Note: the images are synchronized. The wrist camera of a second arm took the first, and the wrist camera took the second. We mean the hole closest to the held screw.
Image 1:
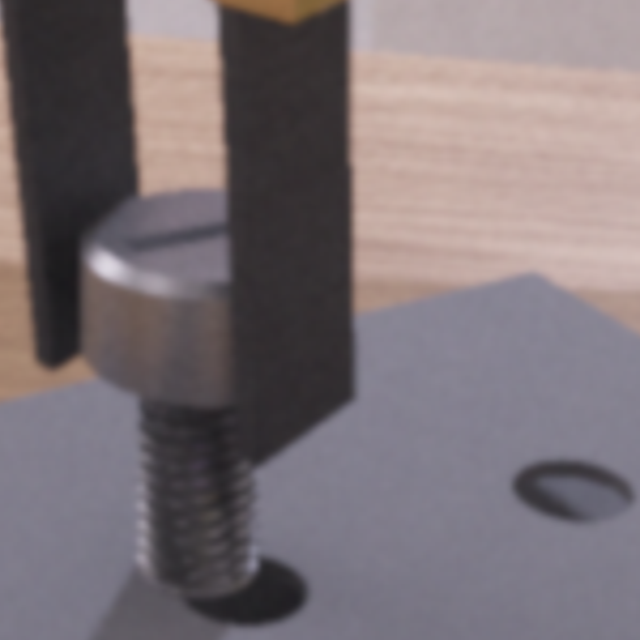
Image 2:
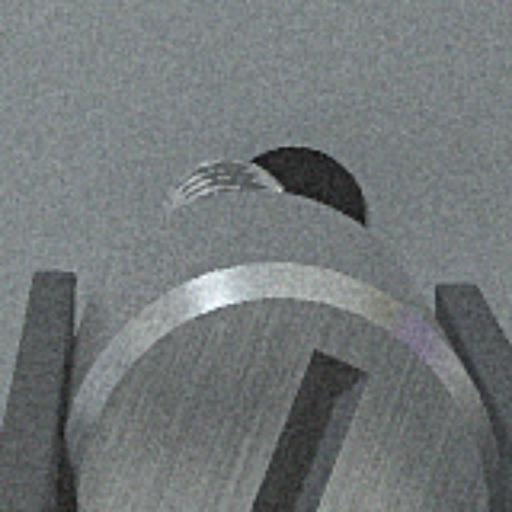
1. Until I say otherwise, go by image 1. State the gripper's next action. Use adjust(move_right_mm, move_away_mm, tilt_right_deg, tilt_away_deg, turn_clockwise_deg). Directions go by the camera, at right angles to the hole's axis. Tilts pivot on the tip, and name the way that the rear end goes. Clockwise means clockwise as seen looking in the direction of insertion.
adjust(7.7, -5.5, 0, 0, 0)
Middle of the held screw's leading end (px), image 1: (197, 567)
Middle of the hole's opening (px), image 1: (243, 589)
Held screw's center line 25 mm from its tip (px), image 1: (200, 435)
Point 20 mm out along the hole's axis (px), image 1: (248, 483)
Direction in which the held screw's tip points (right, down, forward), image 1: [0.01, 0.89, 0.45]
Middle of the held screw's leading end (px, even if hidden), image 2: (227, 227)
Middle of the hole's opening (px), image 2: (295, 223)
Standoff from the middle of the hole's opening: 0.2 mm
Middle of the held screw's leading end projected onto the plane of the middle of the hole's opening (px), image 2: (227, 226)
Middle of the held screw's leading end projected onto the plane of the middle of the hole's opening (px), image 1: (197, 568)
